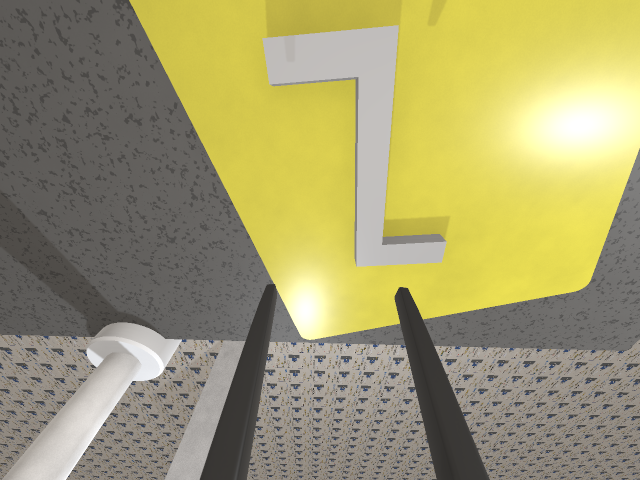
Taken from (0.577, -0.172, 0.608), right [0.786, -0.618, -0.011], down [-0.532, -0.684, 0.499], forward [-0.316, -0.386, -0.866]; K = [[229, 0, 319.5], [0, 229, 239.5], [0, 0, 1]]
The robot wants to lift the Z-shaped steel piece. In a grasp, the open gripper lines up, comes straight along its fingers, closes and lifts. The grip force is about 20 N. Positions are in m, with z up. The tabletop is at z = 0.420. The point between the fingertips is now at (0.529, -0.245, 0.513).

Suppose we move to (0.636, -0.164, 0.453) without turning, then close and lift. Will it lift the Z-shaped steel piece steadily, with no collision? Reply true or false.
false

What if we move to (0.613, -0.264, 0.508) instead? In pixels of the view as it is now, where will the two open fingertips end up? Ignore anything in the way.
(430, 226) and (566, 230)

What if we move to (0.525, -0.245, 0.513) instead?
(270, 292) and (389, 295)

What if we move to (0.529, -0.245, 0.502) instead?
(279, 276) and (391, 279)

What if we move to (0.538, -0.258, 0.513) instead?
(303, 295) and (421, 298)
